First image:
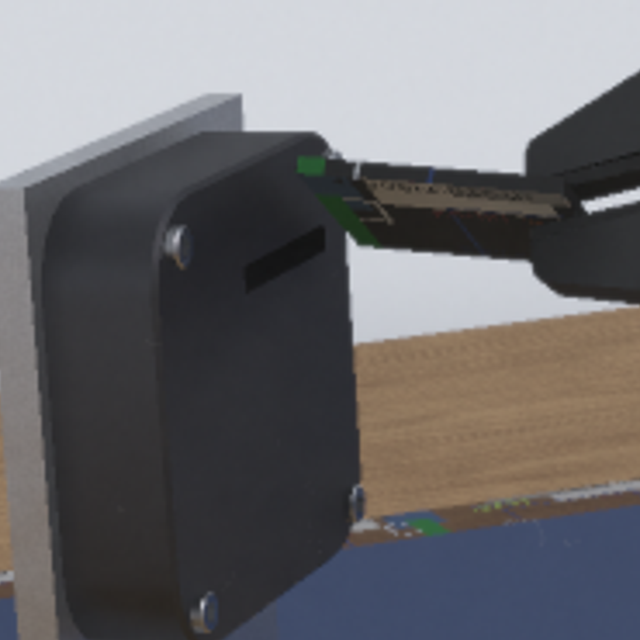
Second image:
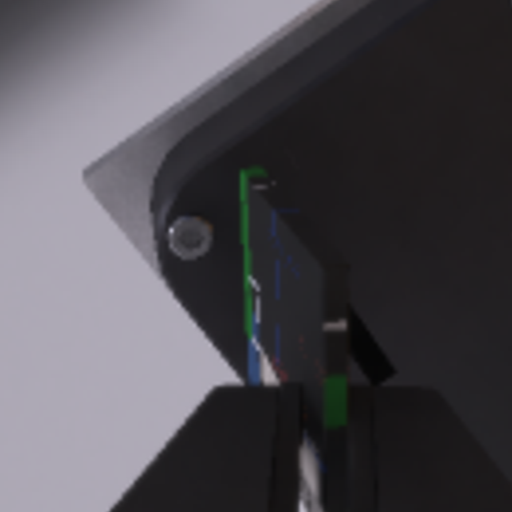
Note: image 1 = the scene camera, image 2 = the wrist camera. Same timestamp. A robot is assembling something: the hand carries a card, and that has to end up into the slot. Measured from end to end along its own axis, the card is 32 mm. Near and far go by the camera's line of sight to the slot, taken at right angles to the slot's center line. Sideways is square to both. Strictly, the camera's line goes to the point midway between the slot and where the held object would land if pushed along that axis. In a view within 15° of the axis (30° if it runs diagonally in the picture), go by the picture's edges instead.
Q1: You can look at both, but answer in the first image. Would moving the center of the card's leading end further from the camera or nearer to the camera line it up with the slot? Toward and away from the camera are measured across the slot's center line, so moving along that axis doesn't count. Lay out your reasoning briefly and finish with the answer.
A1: The first image: leading end at [328, 202], slot at [285, 258]
The second image: leading end at [254, 283], slot at [328, 298]
Let g be the gap along the axis, d the offset away from the first image's camera, and s the offset downward in the first image
s ≈ -6.6 mm
In the first image it looks 4.9 mm out along the axis: 0.93 g + 0.38 d = 4.9
In the second image it looks -5.0 mm out along the axis: 0.42 g - 0.91 d + 0.09 s = -5.0
Solving: g = 2.8 mm, d = 6.1 mm
Answer: Nearer
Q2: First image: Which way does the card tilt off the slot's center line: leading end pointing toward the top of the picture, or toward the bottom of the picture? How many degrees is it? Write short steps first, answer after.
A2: Leading end at [328, 202]
20 mm back along its center line: [490, 216]
If it were straight, that would be at [490, 204]
The difference has a component of 12.1 px toward the bottom of the picture
At about 8.64 px/mm, that's 12.1 / 8.64 = 1.4 mm
Its tail end leans asin(1.4 / 20) = 4° that way, so its leading end points toward the top of the picture
Answer: 4° up
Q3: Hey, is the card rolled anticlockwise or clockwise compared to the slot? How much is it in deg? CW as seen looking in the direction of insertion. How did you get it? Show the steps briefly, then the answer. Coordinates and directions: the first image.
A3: Across its leading end, its midline runs from [326, 210] to [330, 194]
Matched to the slot, that would run from [328, 211] to [328, 193]
So it's rolled about 32° clockwise
Answer: 32° clockwise
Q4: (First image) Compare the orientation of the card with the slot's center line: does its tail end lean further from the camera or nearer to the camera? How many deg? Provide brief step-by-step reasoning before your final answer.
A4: Leading end at [328, 202]
20 mm back along its center line: [490, 216]
If it were straight, that would be at [490, 204]
The difference has a component of 0.6 px further from the camera
At about 2.86 px/mm, that's 0.6 / 2.86 = 0.2 mm
Its tail end leans asin(0.2 / 20) = 1° that way, so its leading end points nearer to the camera
Answer: 1° further
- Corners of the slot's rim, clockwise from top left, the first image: [243, 266], [324, 223], [325, 250], [245, 294]
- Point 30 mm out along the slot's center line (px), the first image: [531, 262]
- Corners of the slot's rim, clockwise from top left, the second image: [251, 216], [277, 198], [397, 372], [374, 388]
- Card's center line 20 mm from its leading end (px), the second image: [299, 357]
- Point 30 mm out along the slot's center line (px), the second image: [400, 431]
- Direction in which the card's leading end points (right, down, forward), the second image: [-0.25, -0.41, 0.88]
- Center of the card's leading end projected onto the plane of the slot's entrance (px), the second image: [251, 274]
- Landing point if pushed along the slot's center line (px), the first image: [306, 202]
